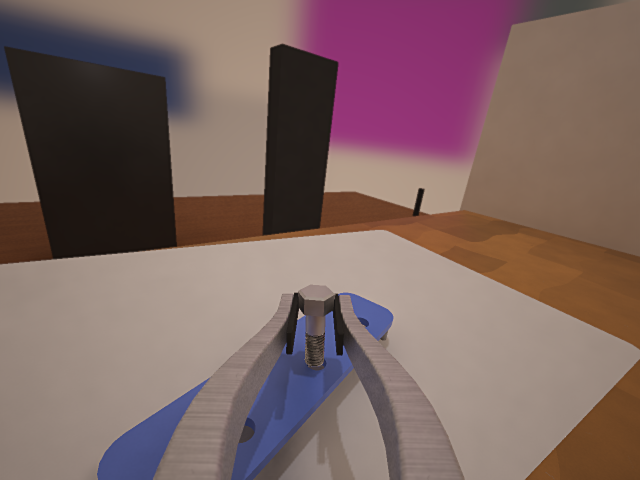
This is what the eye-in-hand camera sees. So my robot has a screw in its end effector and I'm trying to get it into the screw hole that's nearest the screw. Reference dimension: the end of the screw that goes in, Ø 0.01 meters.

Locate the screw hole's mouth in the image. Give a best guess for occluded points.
[316, 362]
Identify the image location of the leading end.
[314, 361]
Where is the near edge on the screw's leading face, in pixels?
[313, 367]
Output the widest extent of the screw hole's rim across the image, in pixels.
20
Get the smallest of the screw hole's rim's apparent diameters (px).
15
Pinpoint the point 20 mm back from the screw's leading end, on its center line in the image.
[315, 326]
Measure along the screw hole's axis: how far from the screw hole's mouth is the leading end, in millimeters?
3 mm
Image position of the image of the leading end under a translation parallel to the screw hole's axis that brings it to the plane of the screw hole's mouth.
[313, 365]
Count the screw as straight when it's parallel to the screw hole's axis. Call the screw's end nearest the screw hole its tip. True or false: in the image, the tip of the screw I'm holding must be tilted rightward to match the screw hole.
False
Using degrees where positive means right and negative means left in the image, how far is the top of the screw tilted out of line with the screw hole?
-5°
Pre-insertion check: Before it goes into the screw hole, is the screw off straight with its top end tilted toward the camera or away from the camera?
Its top end is tilted 5° away from the camera.
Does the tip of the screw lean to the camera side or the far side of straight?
It leans to the camera side, by 5°.
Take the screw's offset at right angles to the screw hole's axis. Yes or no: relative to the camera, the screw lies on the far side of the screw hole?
No
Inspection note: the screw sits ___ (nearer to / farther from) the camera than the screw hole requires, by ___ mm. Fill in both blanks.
Nearer to, 2 mm
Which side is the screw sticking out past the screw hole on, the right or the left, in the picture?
left
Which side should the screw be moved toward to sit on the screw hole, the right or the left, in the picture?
right
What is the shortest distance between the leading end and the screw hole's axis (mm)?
2
